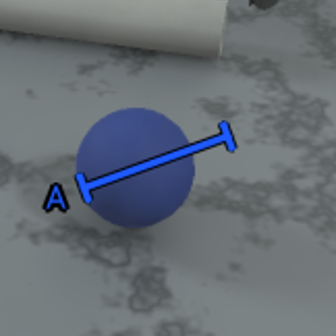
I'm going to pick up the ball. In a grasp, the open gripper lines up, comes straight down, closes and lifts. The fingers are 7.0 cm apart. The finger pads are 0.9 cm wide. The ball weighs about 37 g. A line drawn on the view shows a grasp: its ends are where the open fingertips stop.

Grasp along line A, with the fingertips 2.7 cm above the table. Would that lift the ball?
Yes
